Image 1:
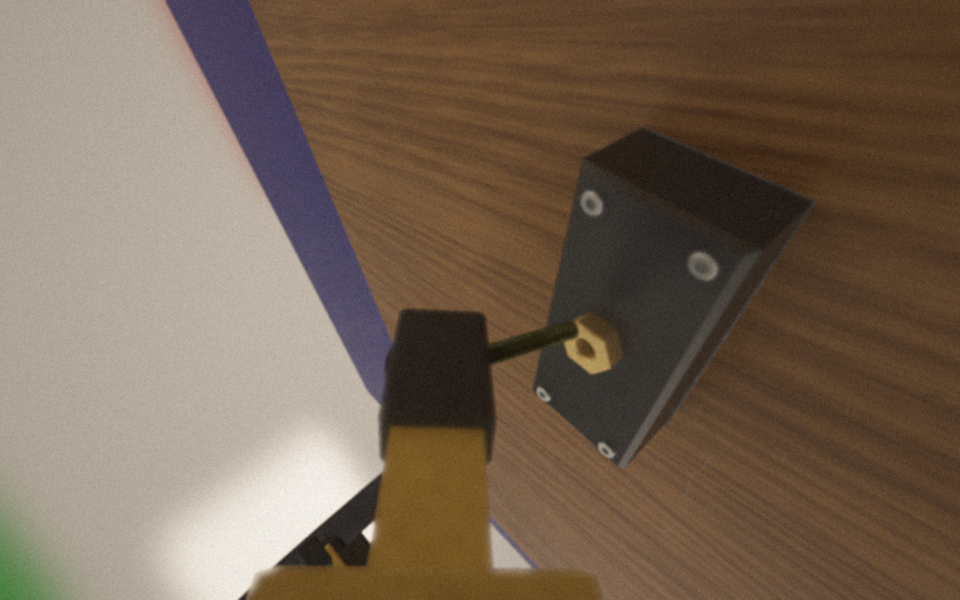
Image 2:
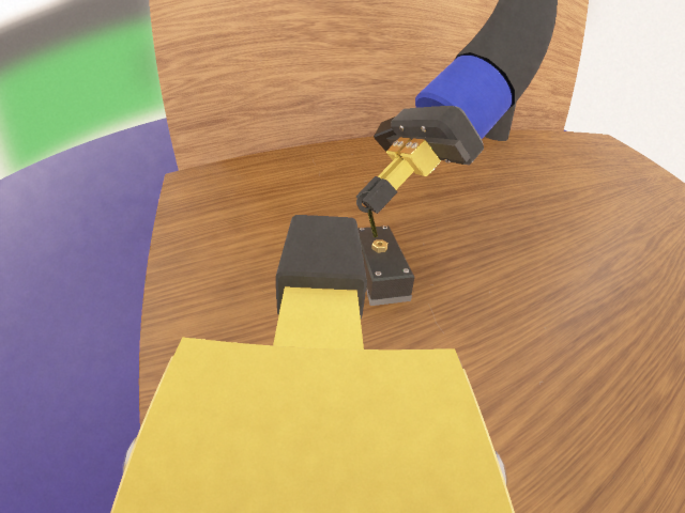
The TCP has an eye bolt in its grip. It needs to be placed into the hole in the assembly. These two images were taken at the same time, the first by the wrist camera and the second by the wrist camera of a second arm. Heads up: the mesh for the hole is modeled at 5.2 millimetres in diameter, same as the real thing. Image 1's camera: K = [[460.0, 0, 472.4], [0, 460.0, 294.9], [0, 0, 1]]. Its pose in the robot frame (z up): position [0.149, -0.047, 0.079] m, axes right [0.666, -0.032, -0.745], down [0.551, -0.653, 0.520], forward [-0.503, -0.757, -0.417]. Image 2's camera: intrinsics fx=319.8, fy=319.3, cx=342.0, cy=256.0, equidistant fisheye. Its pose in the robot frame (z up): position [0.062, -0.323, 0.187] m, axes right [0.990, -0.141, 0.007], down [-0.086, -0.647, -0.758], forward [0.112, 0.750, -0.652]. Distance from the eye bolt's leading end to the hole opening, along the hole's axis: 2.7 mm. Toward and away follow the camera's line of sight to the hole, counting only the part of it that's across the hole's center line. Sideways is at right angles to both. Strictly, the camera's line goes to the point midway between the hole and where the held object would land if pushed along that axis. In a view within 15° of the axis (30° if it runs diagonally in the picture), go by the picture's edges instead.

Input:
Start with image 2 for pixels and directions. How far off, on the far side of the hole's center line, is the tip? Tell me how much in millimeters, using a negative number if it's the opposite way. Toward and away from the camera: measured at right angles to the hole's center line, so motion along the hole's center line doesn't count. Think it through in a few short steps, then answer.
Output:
Image 2: tip at (375, 236), hole at (380, 243)
Image 1: tip at (572, 329), hole at (583, 349)
Let g be the gap along the axis, d the offset away from image 2's camera, and s the offset to the right in image 2
s ≈ -4.0 mm
In image 2 it looks 5.4 mm out along the axis: 0.83 g + 0.55 d + 0.01 s = 5.4
In image 1 it looks -1.0 mm out along the axis: 0.81 g - 0.58 d - 0.04 s = -1.0
Solving: g = 2.7 mm, d = 5.8 mm
So: 5.8
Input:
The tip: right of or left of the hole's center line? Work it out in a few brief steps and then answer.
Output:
Tip at (375, 236), hole at (380, 243)
Gap along the axis ≈ 2.7 mm
Pushed straight in, it lands at (375, 239)
Its miss has a component of 5.0 px left
Scale that way ≈ 1.22 px/mm
Offset = 5.0 / 1.22 = 4.1 mm
So: Left
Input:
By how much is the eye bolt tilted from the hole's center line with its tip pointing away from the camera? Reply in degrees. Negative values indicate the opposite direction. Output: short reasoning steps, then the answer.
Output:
If it were straight, the eye bolt would be seen about 58° from end-on
It's seen about 66° from end-on
Its tail end leans 66 - 58 = 8° away from the camera, so its tip points towards the camera
So: -8
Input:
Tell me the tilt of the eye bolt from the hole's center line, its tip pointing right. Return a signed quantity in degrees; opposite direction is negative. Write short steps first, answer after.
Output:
Tip at (375, 236)
30 mm back along its center line: (367, 202)
If it were straight, that would be at (377, 203)
The difference has a component of 10.4 px left
At about 1.29 px/mm, that's 10.4 / 1.29 = 8.1 mm
Its tail end leans asin(8.1 / 30) = 16° that way, so its tip points right
So: 16
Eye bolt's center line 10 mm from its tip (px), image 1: (532, 341)
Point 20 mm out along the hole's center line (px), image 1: (517, 404)
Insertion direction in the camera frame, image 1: [0.75, -0.47, 0.48]
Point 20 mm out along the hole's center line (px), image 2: (381, 222)
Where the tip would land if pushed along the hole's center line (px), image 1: (581, 322)
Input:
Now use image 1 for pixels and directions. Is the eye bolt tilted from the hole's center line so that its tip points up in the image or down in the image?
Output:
Down
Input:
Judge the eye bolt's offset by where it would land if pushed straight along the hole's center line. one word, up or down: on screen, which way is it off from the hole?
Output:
up
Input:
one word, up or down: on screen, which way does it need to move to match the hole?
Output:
down
